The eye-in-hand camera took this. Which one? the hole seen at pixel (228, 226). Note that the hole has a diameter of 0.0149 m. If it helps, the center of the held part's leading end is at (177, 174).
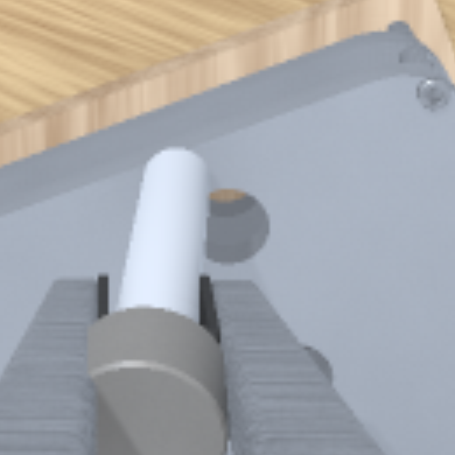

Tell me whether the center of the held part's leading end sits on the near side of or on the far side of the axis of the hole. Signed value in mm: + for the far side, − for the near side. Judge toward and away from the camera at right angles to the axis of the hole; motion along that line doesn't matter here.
-11.3
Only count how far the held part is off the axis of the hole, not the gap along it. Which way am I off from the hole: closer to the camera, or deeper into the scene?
Closer to the camera.
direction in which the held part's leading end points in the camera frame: [0.10, -0.32, 0.94]
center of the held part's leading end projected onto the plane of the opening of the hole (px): (177, 170)
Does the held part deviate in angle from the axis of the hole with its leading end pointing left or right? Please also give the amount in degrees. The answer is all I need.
right, 3 degrees
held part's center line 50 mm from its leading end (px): (154, 338)
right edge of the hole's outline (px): (269, 226)
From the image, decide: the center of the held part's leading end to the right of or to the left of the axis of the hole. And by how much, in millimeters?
left, 8.7 mm
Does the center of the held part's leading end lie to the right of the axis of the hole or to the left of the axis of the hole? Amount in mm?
left, 8.7 mm
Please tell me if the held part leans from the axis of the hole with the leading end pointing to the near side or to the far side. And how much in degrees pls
near side, 1 degree
